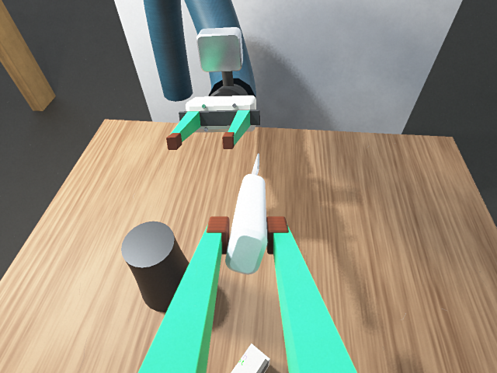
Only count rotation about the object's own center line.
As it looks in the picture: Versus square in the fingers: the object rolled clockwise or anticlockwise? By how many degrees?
Clockwise, 16°

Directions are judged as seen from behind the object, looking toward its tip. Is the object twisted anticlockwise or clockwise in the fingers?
Clockwise

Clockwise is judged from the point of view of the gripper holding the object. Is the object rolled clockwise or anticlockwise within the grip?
Clockwise

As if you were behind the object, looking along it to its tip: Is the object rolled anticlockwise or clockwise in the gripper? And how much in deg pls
Clockwise, 16°
